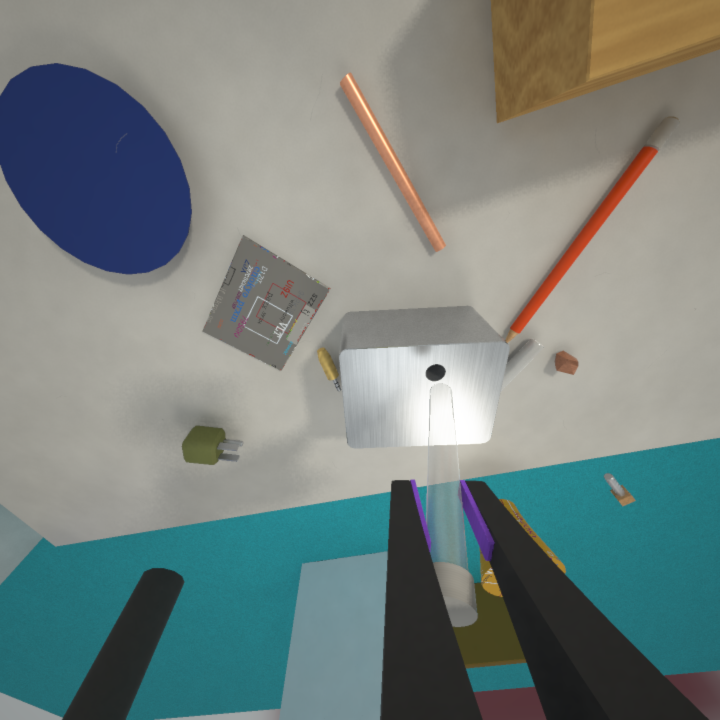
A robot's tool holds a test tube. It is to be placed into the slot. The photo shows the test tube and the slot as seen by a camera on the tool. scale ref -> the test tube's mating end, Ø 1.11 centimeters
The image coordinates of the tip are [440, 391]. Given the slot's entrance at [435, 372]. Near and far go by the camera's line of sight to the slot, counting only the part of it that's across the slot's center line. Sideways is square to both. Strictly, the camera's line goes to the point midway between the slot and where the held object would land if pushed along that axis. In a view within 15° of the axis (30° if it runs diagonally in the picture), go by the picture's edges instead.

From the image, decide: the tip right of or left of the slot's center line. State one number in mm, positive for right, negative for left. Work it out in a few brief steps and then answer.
Tip at [440, 391], slot at [435, 372]
Gap along the axis ≈ 23.2 mm
Pushed straight in, it lands at [431, 367]
Its miss has a component of 2.1 px left
Scale that way ≈ 1.78 px/mm
Offset = 2.1 / 1.78 = 1.2 mm
So: -1.2
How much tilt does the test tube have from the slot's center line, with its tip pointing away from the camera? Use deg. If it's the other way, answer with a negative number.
+6
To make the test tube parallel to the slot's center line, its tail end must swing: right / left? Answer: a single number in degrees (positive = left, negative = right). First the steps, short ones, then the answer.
Tip at [440, 391]
50 mm back along its center line: [443, 467]
If it were straight, that would be at [473, 471]
The difference has a component of 26.3 px left
At about 2.8 px/mm, that's 26.3 / 2.8 = 9.4 mm
Its tail end leans asin(9.4 / 50) = 11° that way, so its tip points right
So: -11
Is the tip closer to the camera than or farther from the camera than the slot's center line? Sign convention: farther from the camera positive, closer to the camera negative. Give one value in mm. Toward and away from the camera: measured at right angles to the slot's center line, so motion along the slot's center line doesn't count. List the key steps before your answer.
Tip at [440, 391], slot at [435, 372]
Gap along the axis ≈ 23.2 mm
Pushed straight in, it lands at [431, 367]
Its miss has a component of 6.3 px closer to the camera
Scale that way ≈ 1.45 px/mm
Offset = 6.3 / 1.45 = 4.3 mm
So: -4.3
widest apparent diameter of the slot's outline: 21 px
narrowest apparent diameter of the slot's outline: 17 px
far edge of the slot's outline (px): [438, 380]
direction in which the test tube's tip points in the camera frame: [0.21, -0.46, 0.86]
